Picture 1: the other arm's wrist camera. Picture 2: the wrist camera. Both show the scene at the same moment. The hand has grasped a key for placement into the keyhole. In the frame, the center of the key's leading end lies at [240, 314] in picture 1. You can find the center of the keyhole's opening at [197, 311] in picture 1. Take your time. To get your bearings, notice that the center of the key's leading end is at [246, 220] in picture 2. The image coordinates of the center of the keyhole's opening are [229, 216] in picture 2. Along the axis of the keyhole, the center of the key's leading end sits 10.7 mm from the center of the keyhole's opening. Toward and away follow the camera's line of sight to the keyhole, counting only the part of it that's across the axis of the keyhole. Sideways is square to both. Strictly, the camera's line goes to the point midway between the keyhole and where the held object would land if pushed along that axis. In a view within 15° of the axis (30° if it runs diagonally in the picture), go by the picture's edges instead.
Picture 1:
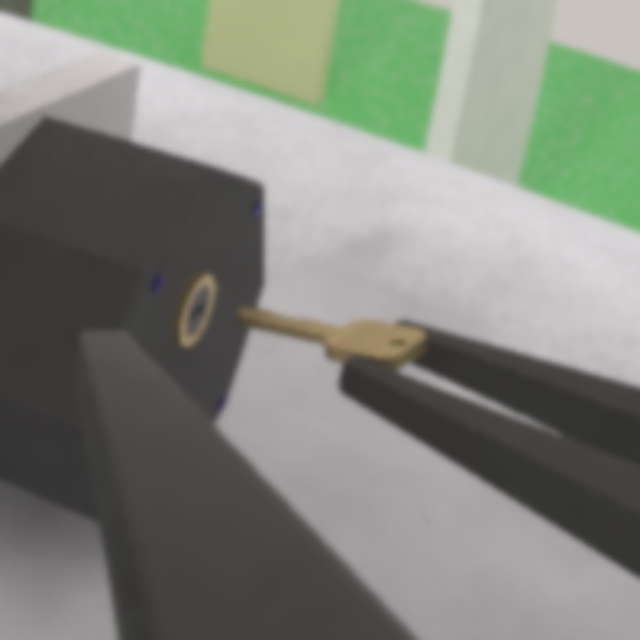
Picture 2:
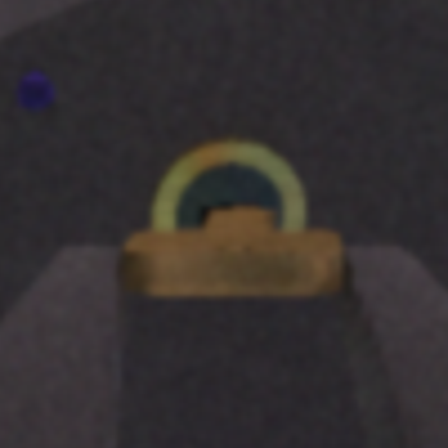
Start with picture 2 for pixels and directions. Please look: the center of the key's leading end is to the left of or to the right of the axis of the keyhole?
Right

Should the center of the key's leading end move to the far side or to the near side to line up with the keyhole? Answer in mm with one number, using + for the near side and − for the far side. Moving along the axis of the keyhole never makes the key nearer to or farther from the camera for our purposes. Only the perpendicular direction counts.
-2

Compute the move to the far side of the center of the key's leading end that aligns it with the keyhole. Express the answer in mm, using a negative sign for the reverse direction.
2
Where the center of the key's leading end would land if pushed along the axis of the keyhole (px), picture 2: [231, 192]
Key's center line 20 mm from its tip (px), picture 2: [240, 240]
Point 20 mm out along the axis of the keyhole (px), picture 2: [259, 273]
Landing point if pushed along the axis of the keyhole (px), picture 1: [199, 300]

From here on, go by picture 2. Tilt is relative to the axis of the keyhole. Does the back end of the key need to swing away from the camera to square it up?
Yes

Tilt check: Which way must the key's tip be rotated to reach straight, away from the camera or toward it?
The tip must be rotated 16° toward the camera.
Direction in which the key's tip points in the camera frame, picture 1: [-0.70, -0.17, 0.69]

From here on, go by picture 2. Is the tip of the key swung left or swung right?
It's swung right.

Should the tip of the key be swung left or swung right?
It should be swung left.
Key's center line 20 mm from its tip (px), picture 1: [314, 331]
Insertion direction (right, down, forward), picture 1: [-0.83, -0.30, 0.47]
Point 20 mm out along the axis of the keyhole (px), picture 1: [274, 338]
